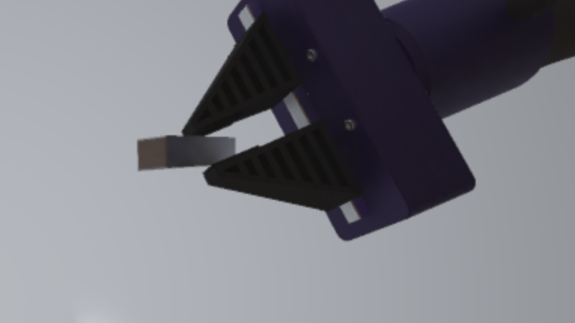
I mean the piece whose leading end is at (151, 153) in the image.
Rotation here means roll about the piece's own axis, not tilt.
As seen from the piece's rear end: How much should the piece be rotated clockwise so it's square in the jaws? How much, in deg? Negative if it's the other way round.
25

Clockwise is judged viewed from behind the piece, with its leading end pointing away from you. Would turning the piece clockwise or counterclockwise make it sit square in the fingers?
clockwise

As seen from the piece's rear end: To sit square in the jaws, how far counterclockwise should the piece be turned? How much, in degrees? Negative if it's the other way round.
-25

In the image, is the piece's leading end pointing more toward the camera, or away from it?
toward
